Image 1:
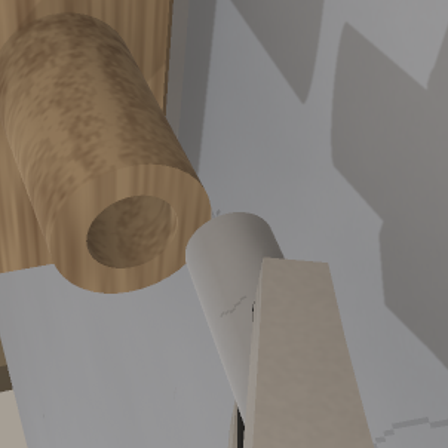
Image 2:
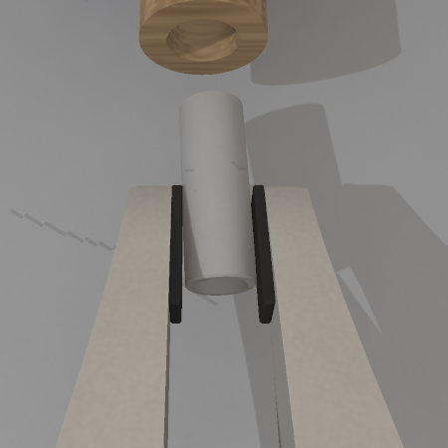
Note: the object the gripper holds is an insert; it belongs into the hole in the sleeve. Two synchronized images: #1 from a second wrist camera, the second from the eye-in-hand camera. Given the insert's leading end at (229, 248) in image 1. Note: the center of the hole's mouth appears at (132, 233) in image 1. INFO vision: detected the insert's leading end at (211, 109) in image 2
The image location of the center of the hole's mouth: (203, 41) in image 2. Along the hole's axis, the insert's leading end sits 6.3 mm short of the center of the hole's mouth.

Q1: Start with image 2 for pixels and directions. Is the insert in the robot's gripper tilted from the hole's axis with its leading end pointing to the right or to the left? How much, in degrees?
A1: 2.2° left
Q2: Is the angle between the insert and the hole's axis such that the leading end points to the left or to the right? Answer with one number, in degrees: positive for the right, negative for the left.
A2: -2.2
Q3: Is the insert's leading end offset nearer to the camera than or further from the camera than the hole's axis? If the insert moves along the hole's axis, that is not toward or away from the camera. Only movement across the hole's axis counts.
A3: further
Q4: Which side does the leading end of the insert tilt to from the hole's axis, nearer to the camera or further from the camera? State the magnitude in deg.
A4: 5.7° further
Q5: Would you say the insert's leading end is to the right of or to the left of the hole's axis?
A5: right
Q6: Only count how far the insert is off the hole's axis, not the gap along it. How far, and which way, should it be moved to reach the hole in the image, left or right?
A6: 1.1 mm left
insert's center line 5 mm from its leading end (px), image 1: (242, 279)
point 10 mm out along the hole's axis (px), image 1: (161, 296)
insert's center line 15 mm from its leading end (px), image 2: (215, 195)
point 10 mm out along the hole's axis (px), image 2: (203, 102)
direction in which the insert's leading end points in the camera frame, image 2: [-0.04, -0.93, 0.38]
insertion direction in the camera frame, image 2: [0.00, -0.96, 0.28]
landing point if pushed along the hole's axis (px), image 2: (210, 73)
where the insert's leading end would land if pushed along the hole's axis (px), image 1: (209, 210)
